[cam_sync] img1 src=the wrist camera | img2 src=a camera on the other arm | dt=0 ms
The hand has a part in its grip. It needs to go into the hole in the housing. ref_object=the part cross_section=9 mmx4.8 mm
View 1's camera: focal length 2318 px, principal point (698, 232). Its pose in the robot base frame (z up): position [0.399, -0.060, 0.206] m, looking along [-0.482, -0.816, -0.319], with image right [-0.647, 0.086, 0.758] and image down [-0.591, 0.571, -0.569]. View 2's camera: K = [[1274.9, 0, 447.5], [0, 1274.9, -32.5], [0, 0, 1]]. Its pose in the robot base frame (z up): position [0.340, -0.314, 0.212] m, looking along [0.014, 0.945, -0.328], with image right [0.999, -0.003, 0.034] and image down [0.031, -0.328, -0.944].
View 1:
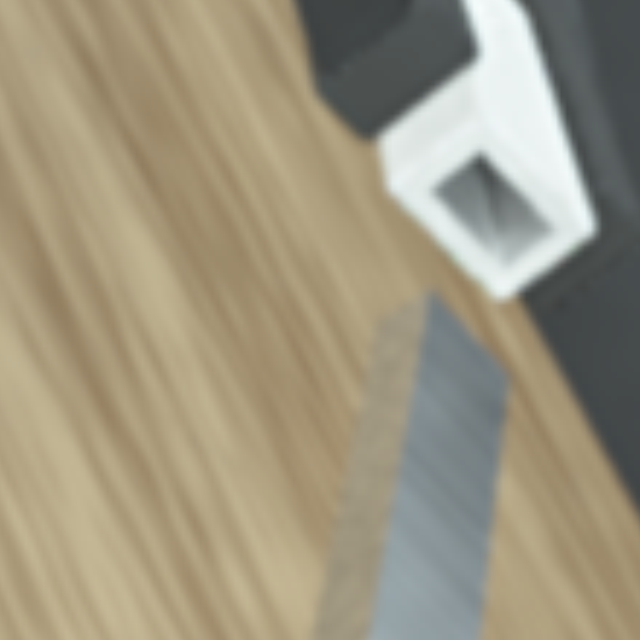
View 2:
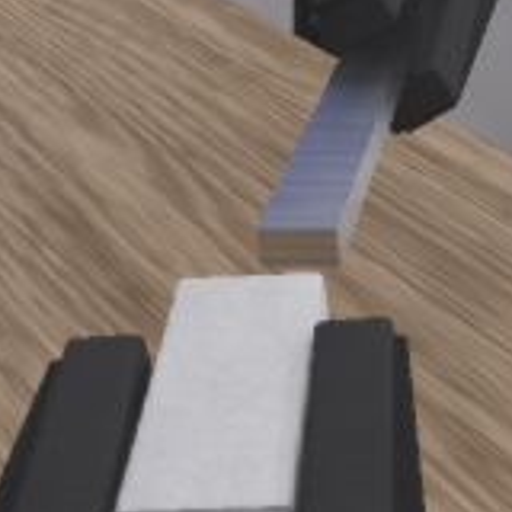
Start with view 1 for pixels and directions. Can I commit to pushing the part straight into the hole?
Not yet. Tilt the part's tail end 11° right, pivoting on its leading end. Shift the part 6 mm right and 1 mm closer to the camera. Then push it straight in.
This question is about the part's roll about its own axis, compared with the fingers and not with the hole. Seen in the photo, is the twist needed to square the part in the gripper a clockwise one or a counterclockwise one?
It's a clockwise twist.
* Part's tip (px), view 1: (444, 348)
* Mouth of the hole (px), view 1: (493, 210)
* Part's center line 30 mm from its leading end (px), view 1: (399, 624)
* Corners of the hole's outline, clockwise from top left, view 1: (427, 190), (481, 149), (557, 230), (504, 270)
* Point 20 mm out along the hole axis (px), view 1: (527, 347)
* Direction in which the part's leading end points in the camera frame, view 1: [-0.01, -0.51, 0.86]
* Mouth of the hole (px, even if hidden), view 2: (256, 312)
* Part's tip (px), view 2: (298, 247)
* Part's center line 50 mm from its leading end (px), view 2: (372, 71)
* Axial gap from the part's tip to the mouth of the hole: 16 mm
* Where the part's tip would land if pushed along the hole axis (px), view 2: (281, 353)
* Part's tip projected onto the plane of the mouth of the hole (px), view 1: (423, 238)
